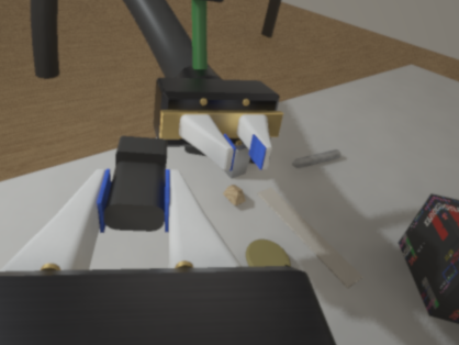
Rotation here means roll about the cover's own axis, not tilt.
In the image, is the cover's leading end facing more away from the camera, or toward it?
away
